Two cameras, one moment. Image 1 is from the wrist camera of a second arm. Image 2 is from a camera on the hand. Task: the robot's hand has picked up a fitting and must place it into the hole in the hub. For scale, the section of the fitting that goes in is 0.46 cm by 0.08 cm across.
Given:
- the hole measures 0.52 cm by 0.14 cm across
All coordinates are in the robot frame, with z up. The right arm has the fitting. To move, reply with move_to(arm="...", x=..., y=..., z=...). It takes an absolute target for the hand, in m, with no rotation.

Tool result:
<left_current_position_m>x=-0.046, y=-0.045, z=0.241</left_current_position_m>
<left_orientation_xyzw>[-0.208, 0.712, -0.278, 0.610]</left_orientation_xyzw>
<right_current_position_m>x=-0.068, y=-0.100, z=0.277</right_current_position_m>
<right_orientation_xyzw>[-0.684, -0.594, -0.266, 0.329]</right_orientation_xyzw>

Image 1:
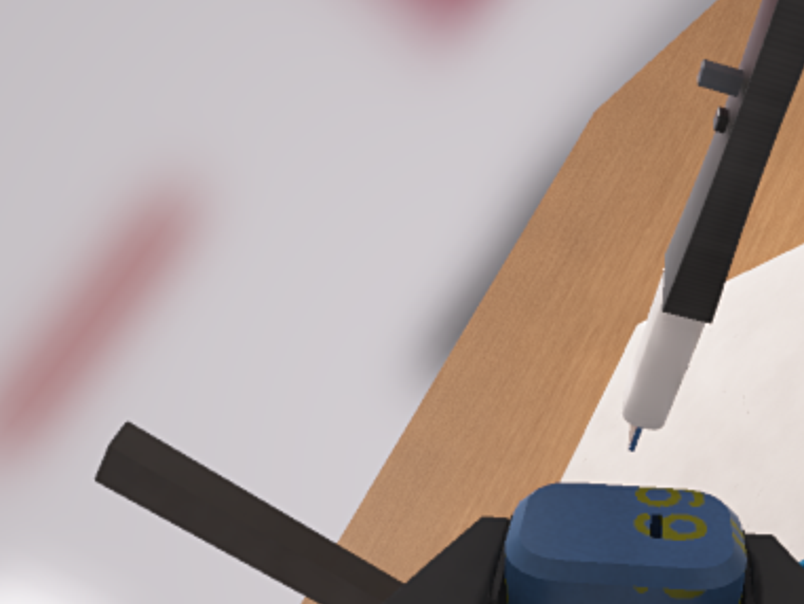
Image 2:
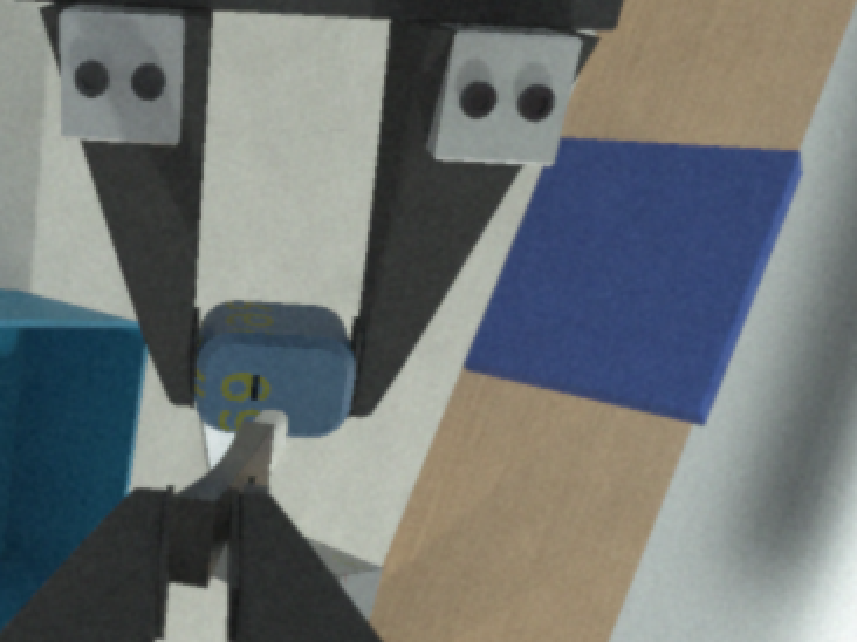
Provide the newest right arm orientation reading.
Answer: [-0.684, -0.594, -0.266, 0.329]
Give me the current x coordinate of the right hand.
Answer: -0.068 m
